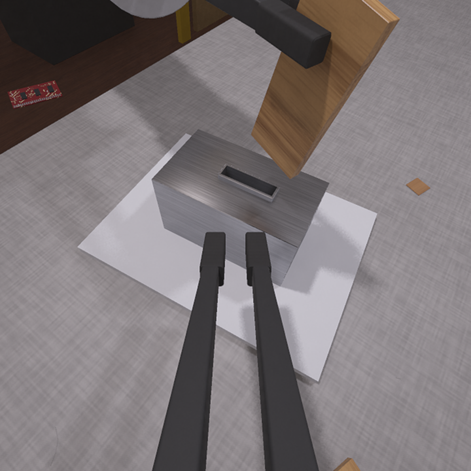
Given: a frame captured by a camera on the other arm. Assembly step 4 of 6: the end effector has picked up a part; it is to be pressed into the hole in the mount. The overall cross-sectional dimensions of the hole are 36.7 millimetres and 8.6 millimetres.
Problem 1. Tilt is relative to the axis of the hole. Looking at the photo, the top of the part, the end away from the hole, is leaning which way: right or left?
right
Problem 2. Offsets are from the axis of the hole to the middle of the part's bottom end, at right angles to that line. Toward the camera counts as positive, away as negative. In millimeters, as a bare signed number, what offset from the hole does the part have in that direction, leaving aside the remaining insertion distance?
4
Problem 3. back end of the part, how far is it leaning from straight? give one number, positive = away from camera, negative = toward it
-3.8°
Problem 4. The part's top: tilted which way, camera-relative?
Toward the camera.
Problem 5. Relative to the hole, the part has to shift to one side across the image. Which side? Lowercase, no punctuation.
left
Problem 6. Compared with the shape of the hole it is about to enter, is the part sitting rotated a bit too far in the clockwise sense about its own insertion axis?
Yes
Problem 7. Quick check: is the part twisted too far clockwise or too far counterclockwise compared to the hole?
clockwise
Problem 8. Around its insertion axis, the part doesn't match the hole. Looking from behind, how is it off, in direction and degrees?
Clockwise by 23.4°
